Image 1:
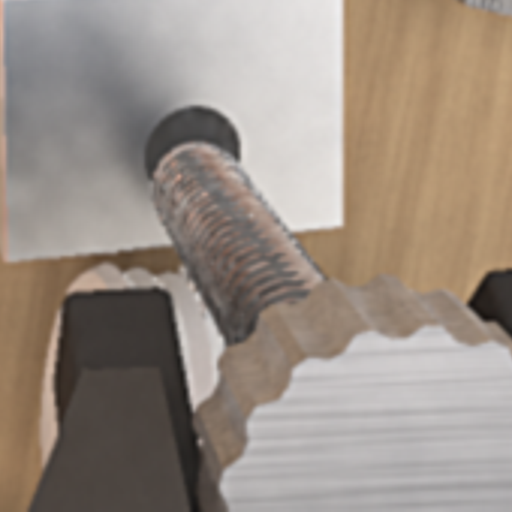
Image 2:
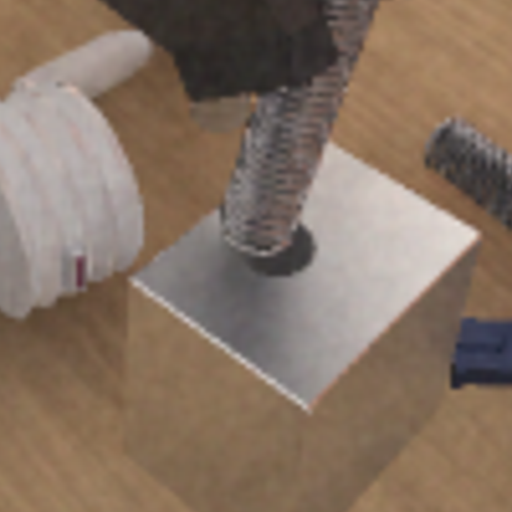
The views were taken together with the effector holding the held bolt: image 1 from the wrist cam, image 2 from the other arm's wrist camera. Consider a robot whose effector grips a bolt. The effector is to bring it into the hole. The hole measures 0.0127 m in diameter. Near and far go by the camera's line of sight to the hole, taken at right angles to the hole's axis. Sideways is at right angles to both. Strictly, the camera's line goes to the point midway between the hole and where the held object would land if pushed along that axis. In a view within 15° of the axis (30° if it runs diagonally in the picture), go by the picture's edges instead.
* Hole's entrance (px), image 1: (193, 154)
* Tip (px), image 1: (197, 188)
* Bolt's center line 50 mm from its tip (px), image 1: (339, 410)
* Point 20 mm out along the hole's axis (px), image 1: (258, 237)
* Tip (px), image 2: (255, 227)
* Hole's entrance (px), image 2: (274, 244)
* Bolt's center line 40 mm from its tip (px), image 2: (323, 28)
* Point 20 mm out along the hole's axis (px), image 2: (285, 150)
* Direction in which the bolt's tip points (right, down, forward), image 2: [-0.22, 0.79, 0.57]
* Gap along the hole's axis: 1 mm
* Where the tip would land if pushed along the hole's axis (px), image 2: (254, 232)
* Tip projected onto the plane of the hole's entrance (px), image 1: (194, 184)
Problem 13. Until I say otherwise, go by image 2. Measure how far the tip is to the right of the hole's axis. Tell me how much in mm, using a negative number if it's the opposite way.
-3
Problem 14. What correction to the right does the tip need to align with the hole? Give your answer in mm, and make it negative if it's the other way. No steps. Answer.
3
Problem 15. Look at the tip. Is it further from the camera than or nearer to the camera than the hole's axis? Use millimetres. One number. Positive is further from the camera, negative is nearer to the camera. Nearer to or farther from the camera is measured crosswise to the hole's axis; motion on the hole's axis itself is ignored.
2
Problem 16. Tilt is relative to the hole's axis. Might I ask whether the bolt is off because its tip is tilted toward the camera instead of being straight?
Yes
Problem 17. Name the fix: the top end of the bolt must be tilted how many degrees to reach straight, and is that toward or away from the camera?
2 degrees toward the camera
